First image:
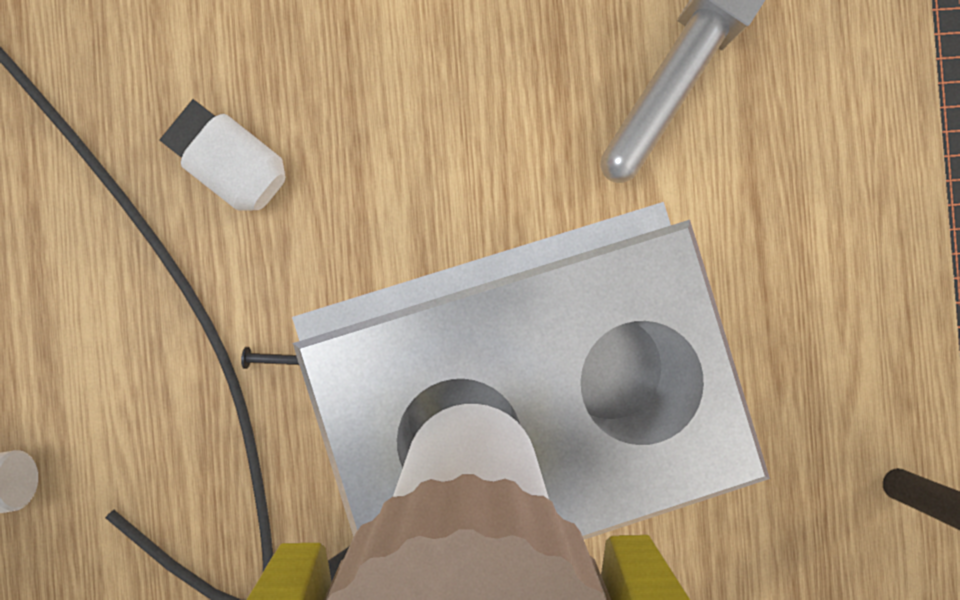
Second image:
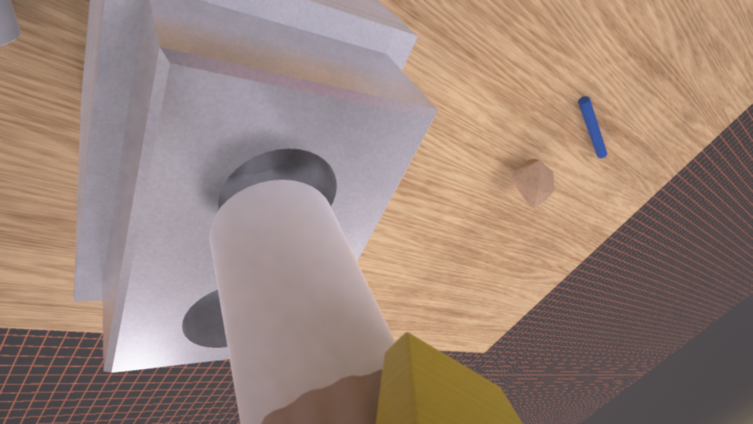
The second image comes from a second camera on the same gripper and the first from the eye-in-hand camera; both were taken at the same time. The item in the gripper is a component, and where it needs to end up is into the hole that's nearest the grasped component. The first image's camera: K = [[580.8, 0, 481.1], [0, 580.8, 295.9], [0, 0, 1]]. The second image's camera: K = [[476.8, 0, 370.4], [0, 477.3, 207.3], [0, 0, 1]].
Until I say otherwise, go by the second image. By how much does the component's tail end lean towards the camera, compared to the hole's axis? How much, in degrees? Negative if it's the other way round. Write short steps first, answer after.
If it were straight, the component would be seen about 46° from end-on
It's seen about 42° from end-on
Its tail end leans 46 - 42 = 4° closer to the camera, so its tip points farther from the camera
=> 4
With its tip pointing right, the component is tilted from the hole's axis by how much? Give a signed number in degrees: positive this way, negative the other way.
1
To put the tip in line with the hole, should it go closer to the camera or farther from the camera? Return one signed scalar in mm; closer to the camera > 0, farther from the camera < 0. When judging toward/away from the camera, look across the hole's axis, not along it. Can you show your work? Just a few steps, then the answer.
The second image: tip at (272, 227), hole at (280, 198)
The first image: tip at (471, 465), hole at (459, 441)
Let g be the gap along the axis, d the offset away from the second image's camera, and s the offset to the right in the second image
s ≈ -3.4 mm
In the second image it looks 4.6 mm out along the axis: 0.68 g + 0.73 d + 0.02 s = 4.6
In the first image it looks 4.3 mm out along the axis: 0.24 g - 0.75 d - 0.62 s = 4.3
Solving: g = 7.4 mm, d = -0.5 mm
=> -0.5
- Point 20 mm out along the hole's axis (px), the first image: (459, 471)
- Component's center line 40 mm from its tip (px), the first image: (468, 587)
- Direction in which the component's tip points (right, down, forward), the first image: [-0.01, -0.06, 1.00]
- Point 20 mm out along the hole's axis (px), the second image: (308, 269)
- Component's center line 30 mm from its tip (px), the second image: (313, 354)
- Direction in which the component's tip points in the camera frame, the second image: [-0.35, -0.61, 0.71]
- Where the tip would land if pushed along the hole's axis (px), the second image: (263, 202)
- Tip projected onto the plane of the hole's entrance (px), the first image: (471, 454)
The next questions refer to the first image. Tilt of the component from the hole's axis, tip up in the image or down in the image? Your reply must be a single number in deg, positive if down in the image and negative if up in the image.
-4
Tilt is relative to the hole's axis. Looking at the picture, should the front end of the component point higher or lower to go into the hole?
lower
